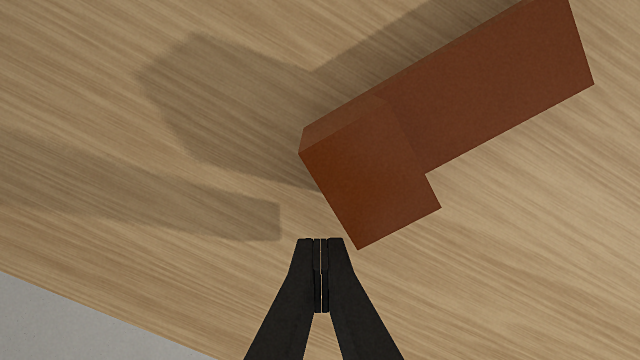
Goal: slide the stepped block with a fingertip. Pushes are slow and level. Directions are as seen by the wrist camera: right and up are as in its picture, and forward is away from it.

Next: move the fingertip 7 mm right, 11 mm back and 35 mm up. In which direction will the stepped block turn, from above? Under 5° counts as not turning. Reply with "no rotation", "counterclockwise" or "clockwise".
clockwise

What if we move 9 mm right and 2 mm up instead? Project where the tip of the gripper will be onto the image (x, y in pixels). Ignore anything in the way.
(344, 251)

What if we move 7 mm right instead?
(339, 258)

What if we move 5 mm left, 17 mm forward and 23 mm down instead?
(309, 301)
